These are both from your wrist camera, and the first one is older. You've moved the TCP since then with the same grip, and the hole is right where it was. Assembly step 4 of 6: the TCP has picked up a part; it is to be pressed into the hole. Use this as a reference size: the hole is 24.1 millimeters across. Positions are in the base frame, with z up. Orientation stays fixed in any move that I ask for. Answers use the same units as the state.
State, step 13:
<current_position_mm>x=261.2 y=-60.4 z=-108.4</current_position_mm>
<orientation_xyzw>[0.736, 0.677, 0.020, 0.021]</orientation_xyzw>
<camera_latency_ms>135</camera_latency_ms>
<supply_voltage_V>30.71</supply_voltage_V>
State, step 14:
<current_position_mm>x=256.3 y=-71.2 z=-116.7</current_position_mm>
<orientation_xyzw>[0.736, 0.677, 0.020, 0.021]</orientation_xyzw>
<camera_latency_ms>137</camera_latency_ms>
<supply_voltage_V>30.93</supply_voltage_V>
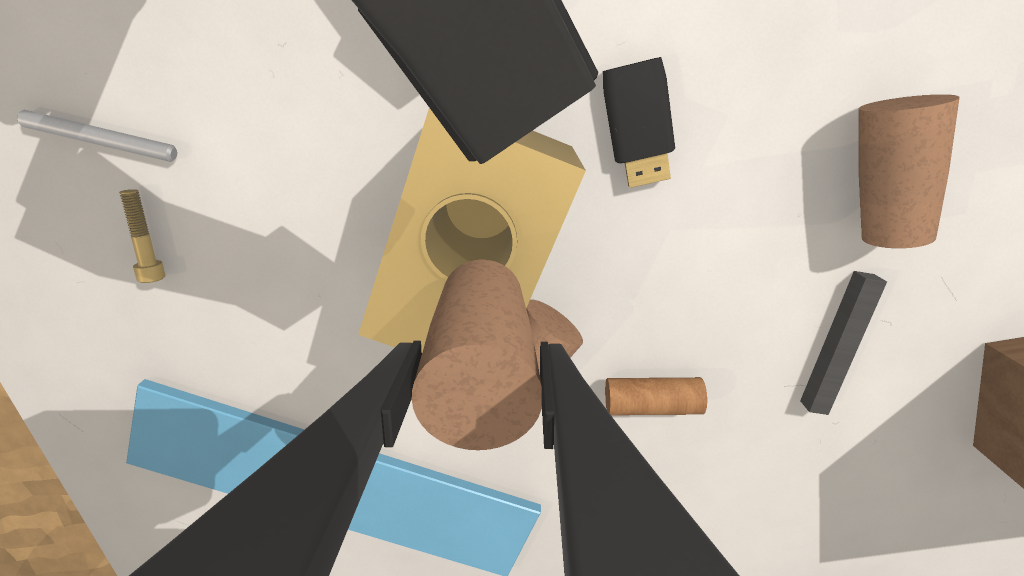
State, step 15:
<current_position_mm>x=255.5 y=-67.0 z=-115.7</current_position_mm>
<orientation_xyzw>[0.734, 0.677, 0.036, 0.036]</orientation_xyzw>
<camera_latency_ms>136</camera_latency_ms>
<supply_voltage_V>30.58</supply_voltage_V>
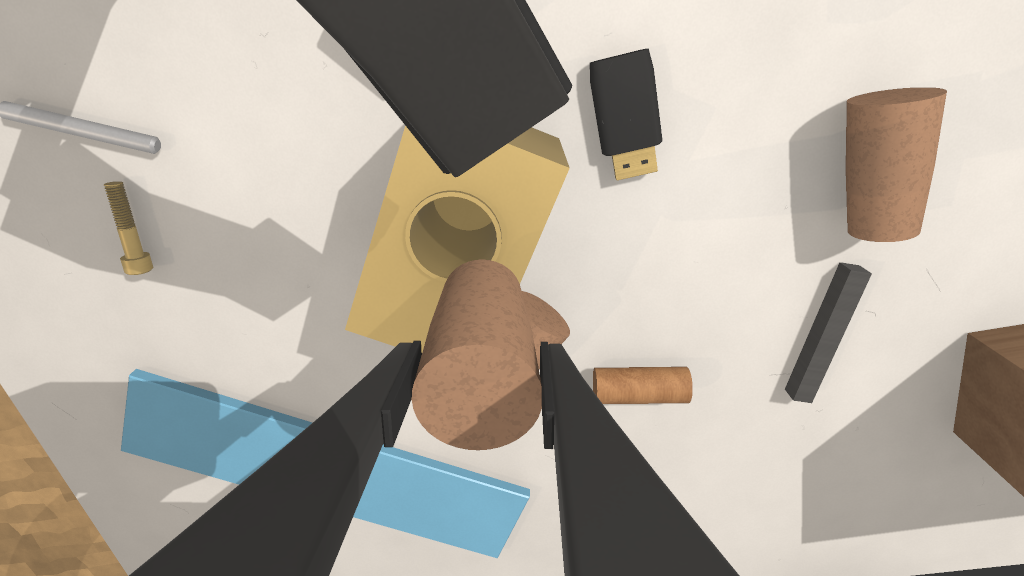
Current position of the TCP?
x=255.5 y=-67.0 z=-115.7

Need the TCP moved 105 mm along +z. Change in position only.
x=0.0 y=0.0 z=105.0
